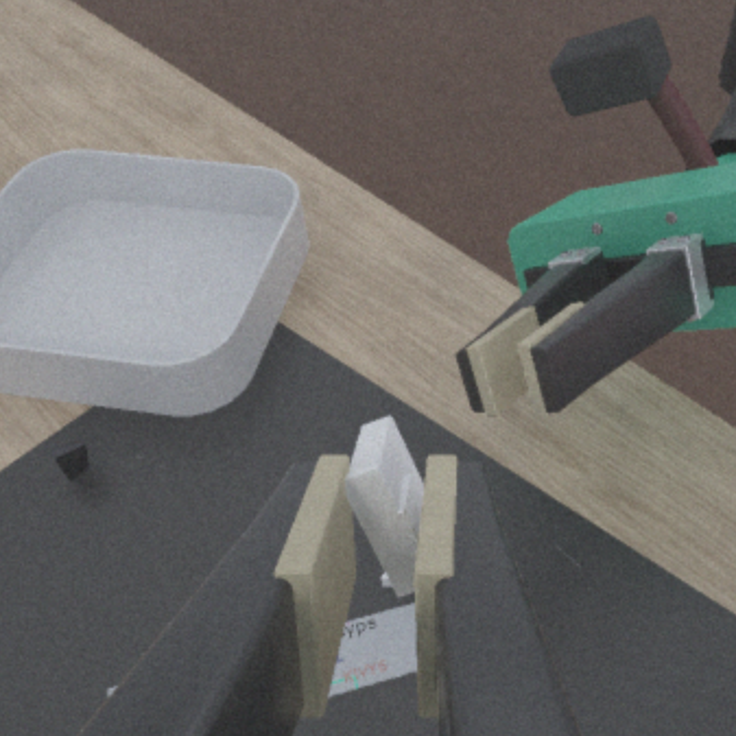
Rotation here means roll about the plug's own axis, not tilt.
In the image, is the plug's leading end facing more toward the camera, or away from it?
Away
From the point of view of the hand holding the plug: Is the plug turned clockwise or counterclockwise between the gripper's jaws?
Counterclockwise
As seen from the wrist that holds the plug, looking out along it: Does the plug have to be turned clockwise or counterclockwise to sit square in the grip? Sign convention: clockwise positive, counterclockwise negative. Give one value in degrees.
22
